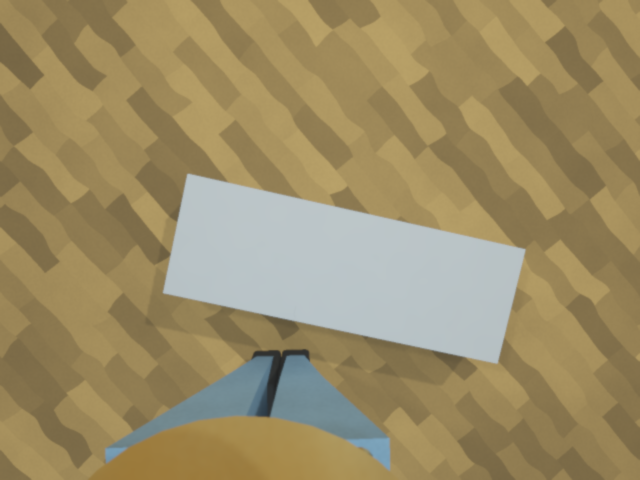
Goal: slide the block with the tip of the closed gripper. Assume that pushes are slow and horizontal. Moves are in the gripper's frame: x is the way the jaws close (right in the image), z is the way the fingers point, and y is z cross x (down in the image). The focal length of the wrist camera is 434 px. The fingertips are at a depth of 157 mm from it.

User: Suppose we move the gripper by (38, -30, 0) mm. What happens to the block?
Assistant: It slides, and turns counterclockwise by about 15° (seen from above).

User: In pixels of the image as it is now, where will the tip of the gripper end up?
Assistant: (386, 287)

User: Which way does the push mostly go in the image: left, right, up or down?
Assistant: right

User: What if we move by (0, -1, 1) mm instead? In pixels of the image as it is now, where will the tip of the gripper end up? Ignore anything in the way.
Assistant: (281, 368)

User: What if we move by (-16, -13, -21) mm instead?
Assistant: (225, 357)
